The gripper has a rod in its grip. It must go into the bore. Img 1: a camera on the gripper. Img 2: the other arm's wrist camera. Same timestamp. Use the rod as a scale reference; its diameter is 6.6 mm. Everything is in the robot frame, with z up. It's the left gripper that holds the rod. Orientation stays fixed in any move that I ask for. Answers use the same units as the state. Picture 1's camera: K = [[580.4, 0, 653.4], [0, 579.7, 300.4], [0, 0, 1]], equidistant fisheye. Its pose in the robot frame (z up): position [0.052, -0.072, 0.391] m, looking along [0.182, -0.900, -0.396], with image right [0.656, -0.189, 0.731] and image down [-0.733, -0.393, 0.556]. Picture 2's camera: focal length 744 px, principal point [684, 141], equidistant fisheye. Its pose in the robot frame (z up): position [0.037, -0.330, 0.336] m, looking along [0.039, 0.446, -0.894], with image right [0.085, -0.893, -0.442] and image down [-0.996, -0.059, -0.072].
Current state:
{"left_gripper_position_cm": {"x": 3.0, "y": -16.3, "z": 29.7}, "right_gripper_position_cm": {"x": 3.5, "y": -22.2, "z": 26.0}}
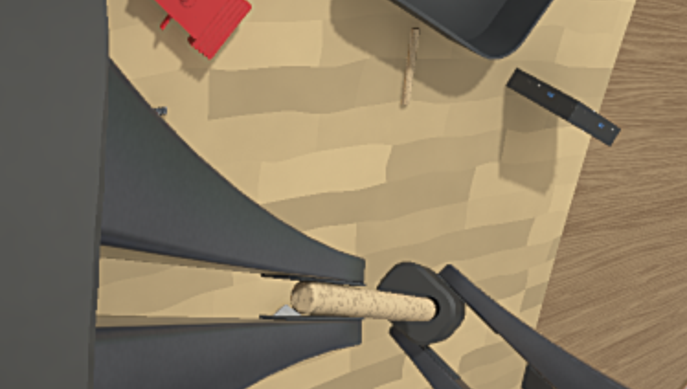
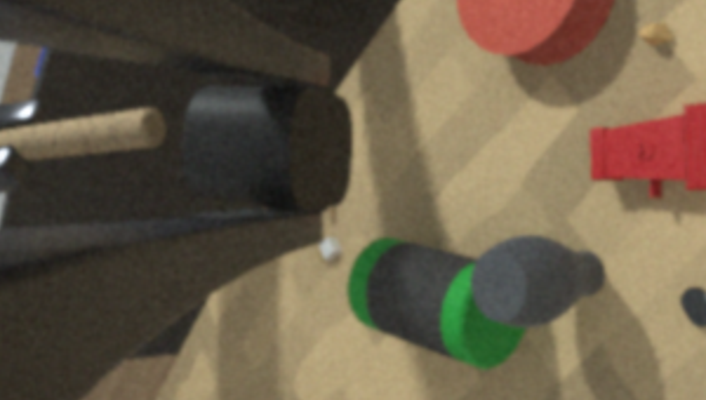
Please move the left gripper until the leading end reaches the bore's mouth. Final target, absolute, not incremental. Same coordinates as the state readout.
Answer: {"x": 3.0, "y": -17.1, "z": 29.1}
